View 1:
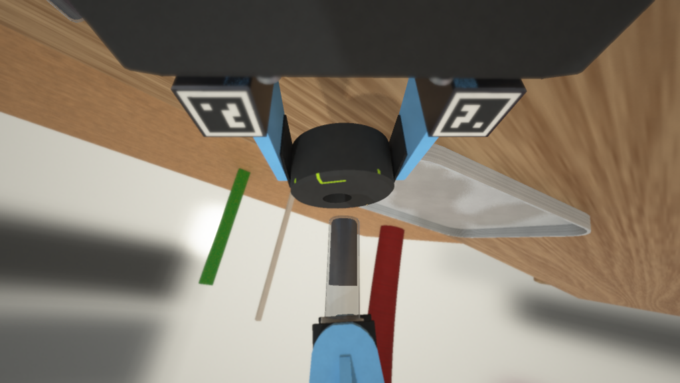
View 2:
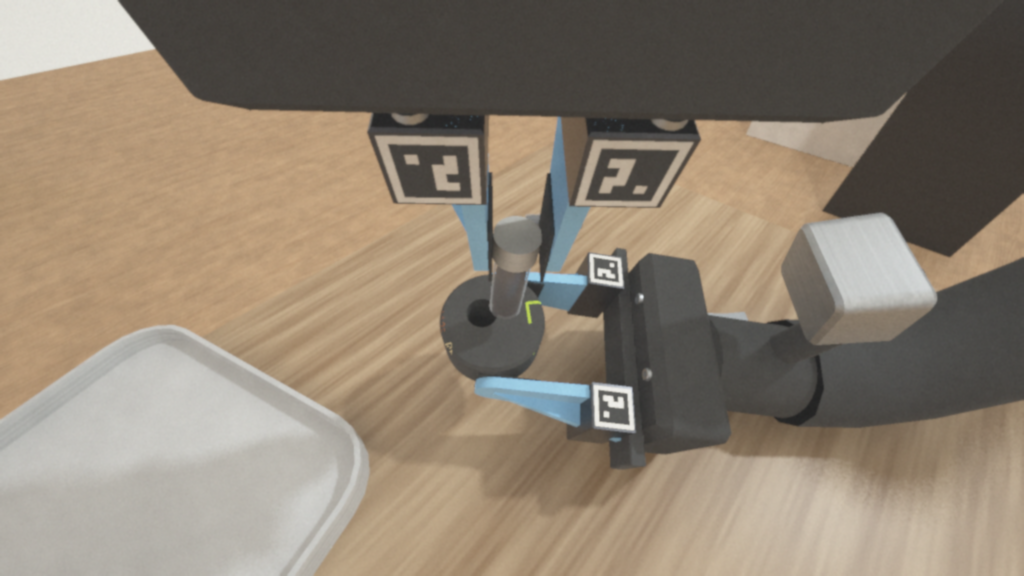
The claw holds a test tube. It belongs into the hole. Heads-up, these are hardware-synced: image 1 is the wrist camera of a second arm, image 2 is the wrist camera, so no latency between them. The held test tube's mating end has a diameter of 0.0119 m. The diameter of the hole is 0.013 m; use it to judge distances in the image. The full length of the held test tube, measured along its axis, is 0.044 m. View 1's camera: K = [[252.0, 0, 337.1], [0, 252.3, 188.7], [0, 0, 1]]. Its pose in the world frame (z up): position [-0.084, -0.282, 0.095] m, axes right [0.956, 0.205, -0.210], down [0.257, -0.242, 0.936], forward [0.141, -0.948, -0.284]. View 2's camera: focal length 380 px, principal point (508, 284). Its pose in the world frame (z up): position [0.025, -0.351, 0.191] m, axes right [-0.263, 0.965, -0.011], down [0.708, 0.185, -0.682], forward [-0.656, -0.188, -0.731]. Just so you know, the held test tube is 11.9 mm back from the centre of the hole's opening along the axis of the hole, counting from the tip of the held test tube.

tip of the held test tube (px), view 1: (344, 219)
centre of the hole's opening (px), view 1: (337, 198)
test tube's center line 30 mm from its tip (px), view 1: (342, 303)
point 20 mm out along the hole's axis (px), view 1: (339, 244)
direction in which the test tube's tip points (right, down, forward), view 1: [0.03, -0.92, 0.40]
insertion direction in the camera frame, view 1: [-0.04, -0.93, 0.36]
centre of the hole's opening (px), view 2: (482, 312)
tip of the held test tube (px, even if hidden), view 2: (504, 307)
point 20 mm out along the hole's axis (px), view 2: (481, 290)
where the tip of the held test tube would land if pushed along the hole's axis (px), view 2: (503, 319)
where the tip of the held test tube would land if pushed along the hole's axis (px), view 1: (342, 191)
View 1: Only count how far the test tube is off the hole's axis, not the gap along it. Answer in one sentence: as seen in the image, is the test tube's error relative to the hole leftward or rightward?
Its error is rightward.
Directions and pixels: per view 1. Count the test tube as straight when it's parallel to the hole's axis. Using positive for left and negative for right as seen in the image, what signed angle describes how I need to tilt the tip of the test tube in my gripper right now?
4°
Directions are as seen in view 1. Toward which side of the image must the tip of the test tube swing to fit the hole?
Left
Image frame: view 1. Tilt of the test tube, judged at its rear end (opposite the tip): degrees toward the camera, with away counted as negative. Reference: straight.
3°
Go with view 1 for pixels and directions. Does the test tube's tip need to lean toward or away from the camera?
It needs to lean toward the camera.
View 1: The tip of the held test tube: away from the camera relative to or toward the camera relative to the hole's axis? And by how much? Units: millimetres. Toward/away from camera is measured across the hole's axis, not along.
toward, 9 mm
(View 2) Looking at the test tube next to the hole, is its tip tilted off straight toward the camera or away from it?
Its tip is tilted off toward the camera.
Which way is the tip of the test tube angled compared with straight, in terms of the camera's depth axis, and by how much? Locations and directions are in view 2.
Toward the camera, 4°
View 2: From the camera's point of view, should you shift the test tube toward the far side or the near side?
The far side
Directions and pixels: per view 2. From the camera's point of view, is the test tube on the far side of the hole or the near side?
The near side
